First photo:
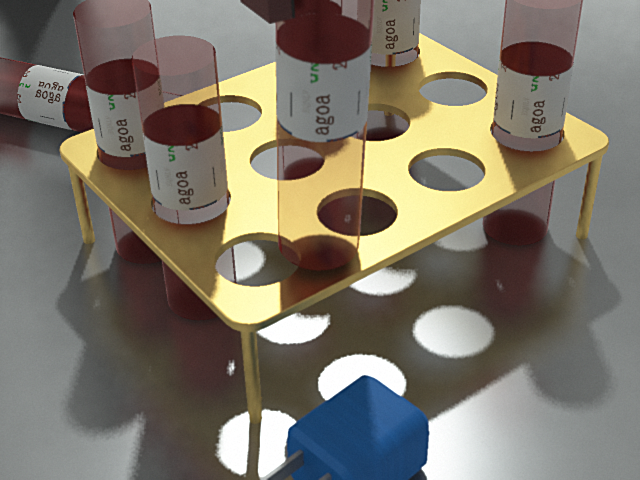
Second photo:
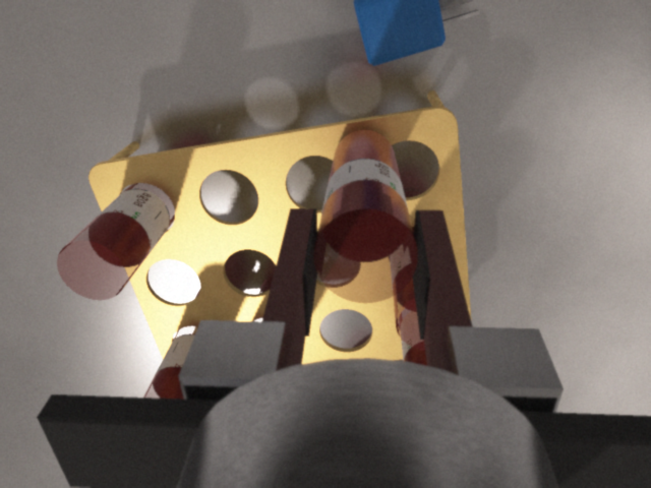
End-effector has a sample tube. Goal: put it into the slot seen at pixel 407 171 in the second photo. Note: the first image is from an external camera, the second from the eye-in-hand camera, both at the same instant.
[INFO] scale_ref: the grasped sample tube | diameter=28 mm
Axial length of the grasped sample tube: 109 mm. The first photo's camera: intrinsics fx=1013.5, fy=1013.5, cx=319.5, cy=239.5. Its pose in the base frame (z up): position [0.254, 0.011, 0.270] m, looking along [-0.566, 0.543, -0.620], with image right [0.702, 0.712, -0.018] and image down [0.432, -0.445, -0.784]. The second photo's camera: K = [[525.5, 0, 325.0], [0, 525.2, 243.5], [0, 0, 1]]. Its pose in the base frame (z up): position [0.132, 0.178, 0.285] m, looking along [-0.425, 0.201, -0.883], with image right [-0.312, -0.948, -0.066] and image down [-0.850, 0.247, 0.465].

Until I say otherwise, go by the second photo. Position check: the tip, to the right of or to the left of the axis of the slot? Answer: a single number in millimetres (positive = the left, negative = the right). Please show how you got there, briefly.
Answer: Tip at (364, 160), slot at (407, 171)
Gap along the axis ≈ 3.2 mm
Pushed straight in, it lands at (364, 157)
Its miss has a component of 41.7 px to the left
Scale that way ≈ 2.16 px/mm
Offset = 41.7 / 2.16 = 19.3 mm
=> 19.3
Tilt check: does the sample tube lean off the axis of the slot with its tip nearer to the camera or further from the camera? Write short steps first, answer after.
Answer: Tip at (364, 160)
50 mm back along its center line: (364, 192)
If it were straight, that would be at (364, 203)
The difference has a component of 10.2 px nearer to the camera
At about 2.47 px/mm, that's 10.2 / 2.47 = 4.1 mm
Its rear end leans asin(4.1 / 50) = 5° that way, so its tip points further from the camera
=> Further
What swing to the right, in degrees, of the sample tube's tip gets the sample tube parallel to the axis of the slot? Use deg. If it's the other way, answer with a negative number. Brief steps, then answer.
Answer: Tip at (364, 160)
50 mm back along its center line: (364, 192)
If it were straight, that would be at (364, 203)
The difference has a component of 1.9 px to the right
At about 2.68 px/mm, that's 1.9 / 2.68 = 0.7 mm
Its rear end leans asin(0.7 / 50) = 1° that way, so its tip points to the left
=> 1
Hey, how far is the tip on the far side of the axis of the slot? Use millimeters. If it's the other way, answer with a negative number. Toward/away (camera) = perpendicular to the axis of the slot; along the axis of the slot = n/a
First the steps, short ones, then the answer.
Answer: The second photo: tip at (364, 160), slot at (407, 171)
The first photo: tip at (318, 243), slot at (257, 258)
Let g be the gap along the axis, d the offset away from the second photo's camera, and s the offset to the right in the second photo
s ≈ -19.3 mm
In the second photo it looks -9.5 mm out along the axis: 0.35 g + 0.93 d + 0.1 s = -9.5
In the first photo it looks 3.5 mm out along the axis: 0.78 g + 0.55 d - 0.31 s = 3.5
Solving: g = 3.5 mm, d = -9.4 mm
=> -9.4
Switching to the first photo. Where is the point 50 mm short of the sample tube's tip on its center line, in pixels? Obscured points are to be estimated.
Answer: (321, 126)
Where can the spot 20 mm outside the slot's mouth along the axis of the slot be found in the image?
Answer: (254, 211)
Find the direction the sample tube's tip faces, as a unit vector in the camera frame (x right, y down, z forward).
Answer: [-0.02, 0.74, 0.68]
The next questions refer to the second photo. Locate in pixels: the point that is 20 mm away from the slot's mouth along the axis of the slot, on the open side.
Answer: (410, 187)
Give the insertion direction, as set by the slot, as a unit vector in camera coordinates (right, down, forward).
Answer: [0.07, -0.47, 0.88]
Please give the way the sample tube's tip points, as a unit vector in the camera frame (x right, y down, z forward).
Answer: [0.06, -0.39, 0.92]
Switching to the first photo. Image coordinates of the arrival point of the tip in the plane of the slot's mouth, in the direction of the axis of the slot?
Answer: (318, 251)
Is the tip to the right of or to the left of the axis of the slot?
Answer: Right
